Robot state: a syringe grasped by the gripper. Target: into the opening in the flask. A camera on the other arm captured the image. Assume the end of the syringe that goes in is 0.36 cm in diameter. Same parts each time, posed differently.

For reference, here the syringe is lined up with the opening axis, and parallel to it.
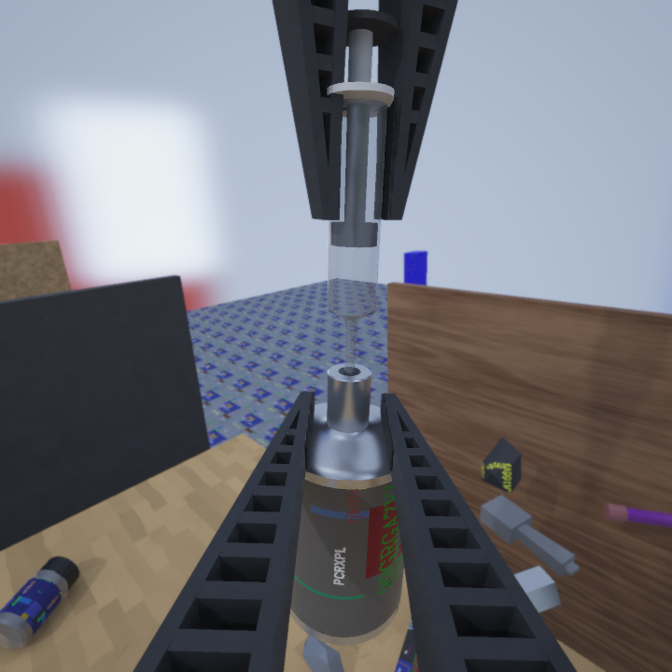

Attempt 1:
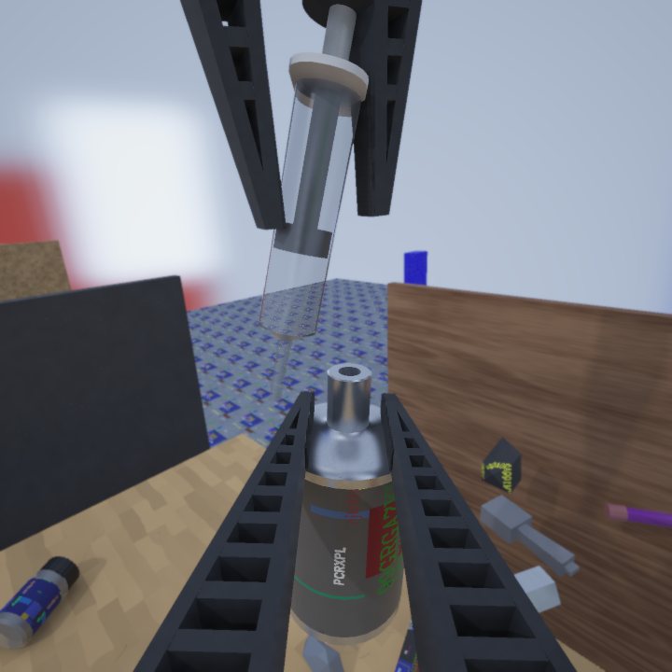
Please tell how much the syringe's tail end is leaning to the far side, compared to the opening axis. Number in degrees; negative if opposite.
4
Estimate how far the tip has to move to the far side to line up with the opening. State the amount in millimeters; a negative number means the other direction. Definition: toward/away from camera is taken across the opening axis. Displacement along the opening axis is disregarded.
19.7
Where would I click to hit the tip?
(274, 400)
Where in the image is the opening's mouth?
(349, 371)
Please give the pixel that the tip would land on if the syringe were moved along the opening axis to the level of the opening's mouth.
(274, 402)

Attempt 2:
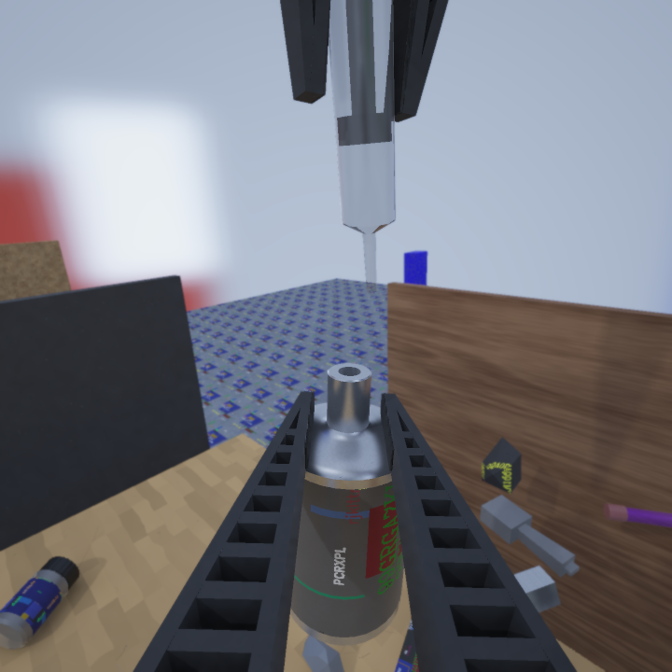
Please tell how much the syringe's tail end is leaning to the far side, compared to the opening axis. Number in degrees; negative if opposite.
-8
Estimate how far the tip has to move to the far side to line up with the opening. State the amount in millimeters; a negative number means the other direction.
0.1
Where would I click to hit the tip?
(371, 291)
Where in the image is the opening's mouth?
(349, 371)
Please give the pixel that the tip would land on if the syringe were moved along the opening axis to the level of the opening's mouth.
(367, 372)
